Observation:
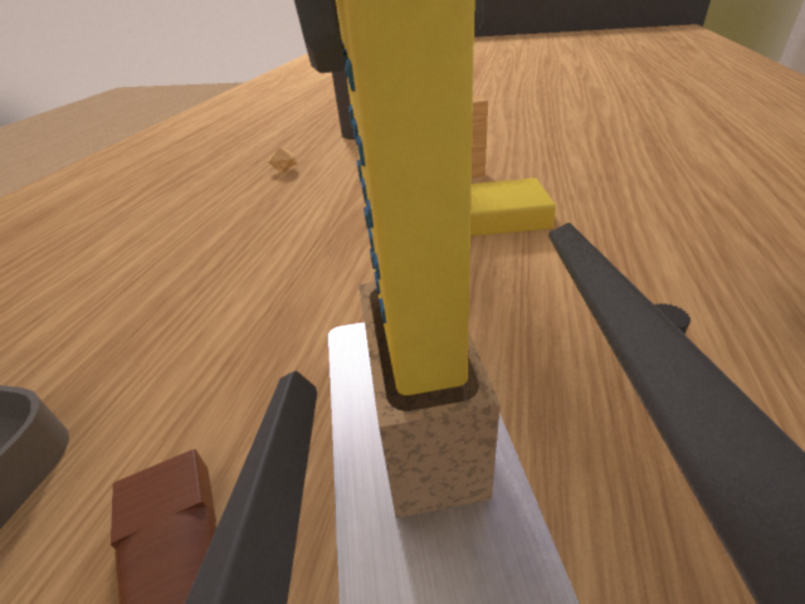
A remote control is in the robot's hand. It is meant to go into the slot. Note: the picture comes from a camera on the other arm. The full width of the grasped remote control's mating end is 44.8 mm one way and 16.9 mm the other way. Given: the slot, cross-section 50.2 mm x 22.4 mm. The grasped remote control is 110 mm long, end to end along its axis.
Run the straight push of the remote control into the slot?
Yes. It's lined up and straight, so slide it straight in.
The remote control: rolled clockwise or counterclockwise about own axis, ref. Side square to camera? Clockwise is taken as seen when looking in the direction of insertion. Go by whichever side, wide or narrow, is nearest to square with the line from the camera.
Counterclockwise
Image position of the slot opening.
(417, 334)
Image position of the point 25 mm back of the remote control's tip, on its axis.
(410, 249)
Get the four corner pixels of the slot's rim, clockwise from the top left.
(367, 287), (436, 277), (484, 397), (389, 415)
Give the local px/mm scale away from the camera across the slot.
2.5
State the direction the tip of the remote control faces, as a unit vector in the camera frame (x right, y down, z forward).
[0.08, 0.79, 0.61]
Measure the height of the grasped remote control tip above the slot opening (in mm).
2.0
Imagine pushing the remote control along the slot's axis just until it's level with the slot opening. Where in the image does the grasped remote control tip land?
(417, 334)
